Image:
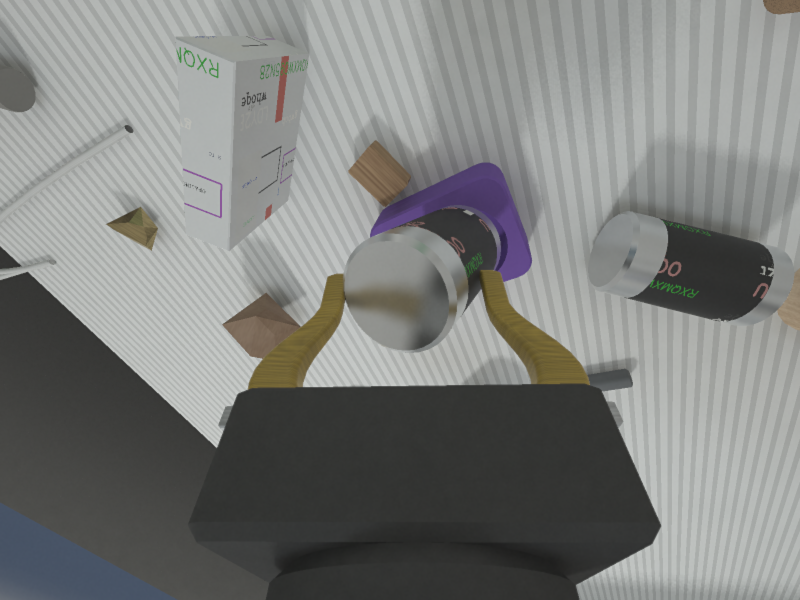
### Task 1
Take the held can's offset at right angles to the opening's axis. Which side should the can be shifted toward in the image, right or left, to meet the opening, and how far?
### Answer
Right, 1.8 mm
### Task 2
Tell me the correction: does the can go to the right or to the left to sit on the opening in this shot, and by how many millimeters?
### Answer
To the right, 1.8 millimeters
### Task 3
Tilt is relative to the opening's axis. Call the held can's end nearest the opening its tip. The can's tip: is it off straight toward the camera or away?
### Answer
Away, by 13°.
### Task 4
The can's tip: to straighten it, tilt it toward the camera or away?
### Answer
Toward, by 13°.
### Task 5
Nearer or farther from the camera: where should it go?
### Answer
farther
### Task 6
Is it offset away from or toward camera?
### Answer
Toward
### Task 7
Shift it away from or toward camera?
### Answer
Away
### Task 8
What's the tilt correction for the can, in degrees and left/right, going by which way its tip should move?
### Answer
15° left
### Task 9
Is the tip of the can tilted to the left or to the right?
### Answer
The tip is tilted to the right.
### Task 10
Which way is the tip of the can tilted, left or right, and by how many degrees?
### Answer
Right, 15 degrees
